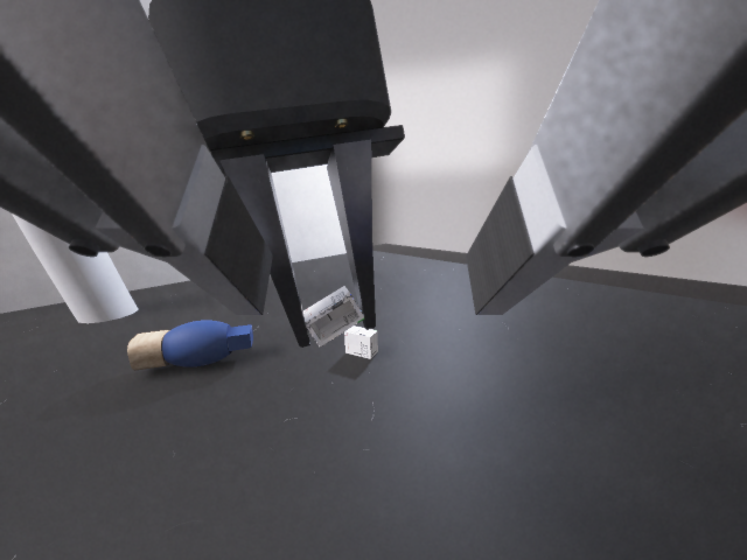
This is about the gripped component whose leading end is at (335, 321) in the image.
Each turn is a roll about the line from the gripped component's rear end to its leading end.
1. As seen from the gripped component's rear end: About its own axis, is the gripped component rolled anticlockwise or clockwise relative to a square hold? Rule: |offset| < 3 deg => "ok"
clockwise
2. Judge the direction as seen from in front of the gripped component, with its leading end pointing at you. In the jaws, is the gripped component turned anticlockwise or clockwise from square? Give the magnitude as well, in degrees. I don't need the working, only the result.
19.3 deg anticlockwise
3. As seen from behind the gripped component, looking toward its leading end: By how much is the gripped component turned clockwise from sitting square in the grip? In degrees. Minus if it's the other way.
19.3
